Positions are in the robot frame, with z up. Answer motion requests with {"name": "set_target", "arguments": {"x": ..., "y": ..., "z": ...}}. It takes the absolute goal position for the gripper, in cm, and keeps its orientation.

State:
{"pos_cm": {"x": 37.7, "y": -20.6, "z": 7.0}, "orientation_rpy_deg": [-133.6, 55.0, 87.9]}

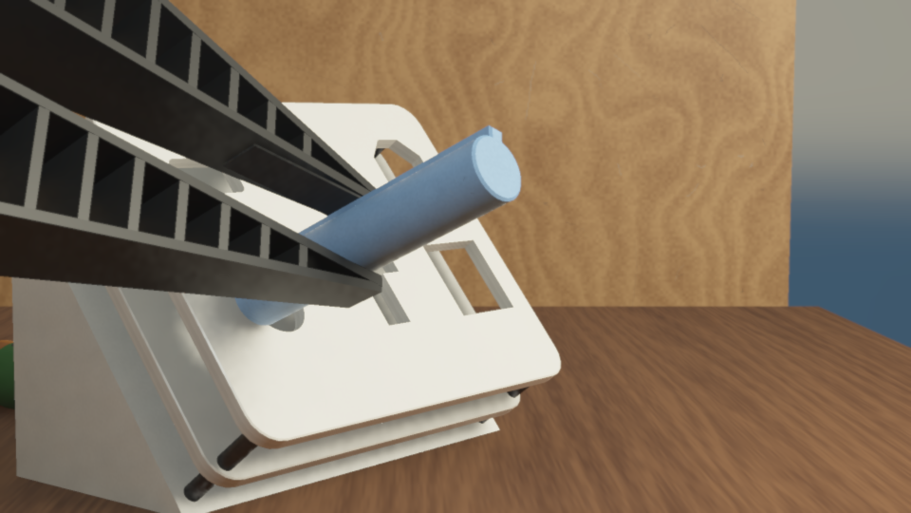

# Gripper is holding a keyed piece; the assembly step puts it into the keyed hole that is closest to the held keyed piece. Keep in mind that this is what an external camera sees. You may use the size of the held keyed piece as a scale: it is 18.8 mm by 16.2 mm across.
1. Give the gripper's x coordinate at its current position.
37.7 cm

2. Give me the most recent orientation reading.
[-133.6, 55.0, 87.9]

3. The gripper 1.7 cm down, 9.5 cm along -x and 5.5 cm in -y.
{"name": "set_target", "arguments": {"x": 28.2, "y": -26.1, "z": 5.3}}
